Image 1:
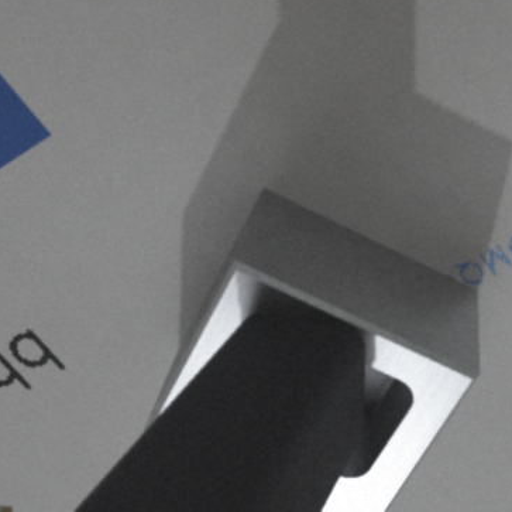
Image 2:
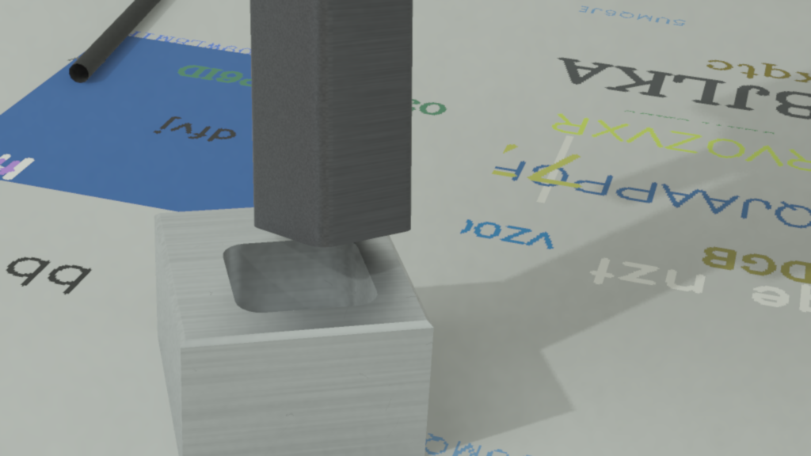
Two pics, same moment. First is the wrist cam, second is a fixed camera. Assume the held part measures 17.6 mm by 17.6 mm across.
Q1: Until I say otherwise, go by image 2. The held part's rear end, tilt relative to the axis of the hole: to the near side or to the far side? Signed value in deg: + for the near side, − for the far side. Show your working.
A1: If it were straight, the held part would be seen about 62° from end-on
It's seen about 76° from end-on
Its rear end leans 76 - 62 = 14° to the far side, so its tip points to the near side
Answer: -14

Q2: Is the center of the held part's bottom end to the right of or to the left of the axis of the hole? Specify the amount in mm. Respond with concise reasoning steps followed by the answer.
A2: Tip at (332, 227), hole at (298, 273)
Gap along the axis ≈ 3.6 mm
Pushed straight in, it lands at (331, 249)
Its miss has a component of 32.3 px right
Scale that way ≈ 6.97 px/mm
Offset = 32.3 / 6.97 = 4.6 mm
Answer: 4.6 mm right

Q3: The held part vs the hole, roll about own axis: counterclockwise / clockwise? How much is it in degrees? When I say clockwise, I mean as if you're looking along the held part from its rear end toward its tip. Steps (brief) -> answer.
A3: Across its tip, its midline runs from (282, 236) to (379, 218)
Matched to the hole, that would run from (272, 230) to (391, 223)
So it's rolled about 26° counterclockwise
Answer: 26 deg counterclockwise

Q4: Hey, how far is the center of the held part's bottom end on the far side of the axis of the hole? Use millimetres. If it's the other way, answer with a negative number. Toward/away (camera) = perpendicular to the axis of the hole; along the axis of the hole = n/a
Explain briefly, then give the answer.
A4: Image 2: tip at (332, 227), hole at (298, 273)
Image 1: tip at (302, 379), hole at (329, 411)
Let g be the gap along the axis, d the offset away from image 2's camera, and s the offset to the right in image 2
s ≈ 4.6 mm
In image 2 it looks 6.8 mm out along the axis: 0.87 g + 0.49 d - 0.01 s = 6.8
In image 1 it looks -4.4 mm across the axis (right is positive): -0.88 d + 0.48 s = -4.4
Solving: g = 3.6 mm, d = 7.5 mm
Answer: +7.5

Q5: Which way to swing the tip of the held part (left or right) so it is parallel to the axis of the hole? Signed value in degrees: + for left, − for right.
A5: +2
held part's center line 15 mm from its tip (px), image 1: (259, 441)
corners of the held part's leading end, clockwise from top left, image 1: (242, 310), (366, 330), (362, 447), (242, 424)
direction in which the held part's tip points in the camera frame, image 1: [0.24, -0.25, 0.94]
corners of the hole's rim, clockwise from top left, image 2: (219, 245), (353, 236), (382, 303), (238, 314)
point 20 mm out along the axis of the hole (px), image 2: (301, 144)
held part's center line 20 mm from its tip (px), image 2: (331, 90)
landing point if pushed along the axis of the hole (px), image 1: (306, 362)
